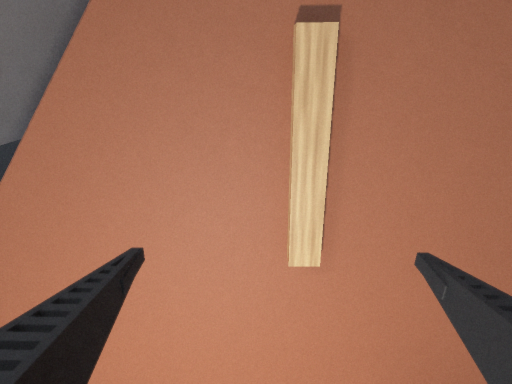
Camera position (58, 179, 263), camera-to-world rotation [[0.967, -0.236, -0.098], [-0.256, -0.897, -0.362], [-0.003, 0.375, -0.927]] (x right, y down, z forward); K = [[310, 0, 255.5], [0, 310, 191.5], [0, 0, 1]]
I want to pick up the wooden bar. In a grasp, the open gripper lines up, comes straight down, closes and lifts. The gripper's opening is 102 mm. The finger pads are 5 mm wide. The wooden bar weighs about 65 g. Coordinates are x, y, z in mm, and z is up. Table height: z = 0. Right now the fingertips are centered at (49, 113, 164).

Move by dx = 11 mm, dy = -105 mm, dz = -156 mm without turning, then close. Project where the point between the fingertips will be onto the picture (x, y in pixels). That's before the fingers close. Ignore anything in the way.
(304, 252)

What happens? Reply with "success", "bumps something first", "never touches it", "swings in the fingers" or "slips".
success
